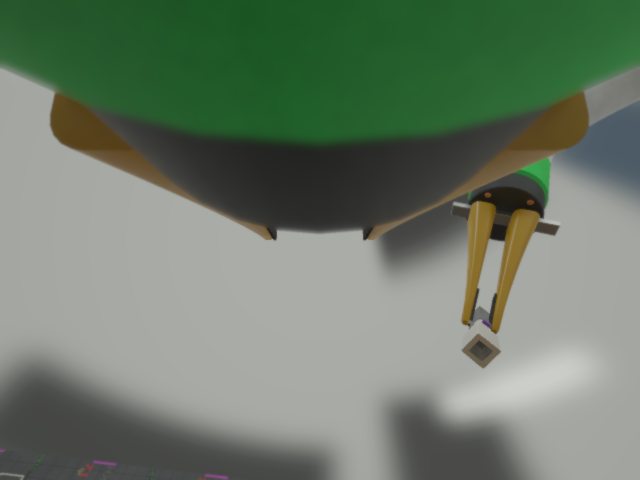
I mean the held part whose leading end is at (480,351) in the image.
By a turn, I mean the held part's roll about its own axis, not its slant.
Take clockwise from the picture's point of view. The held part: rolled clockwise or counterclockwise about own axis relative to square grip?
clockwise
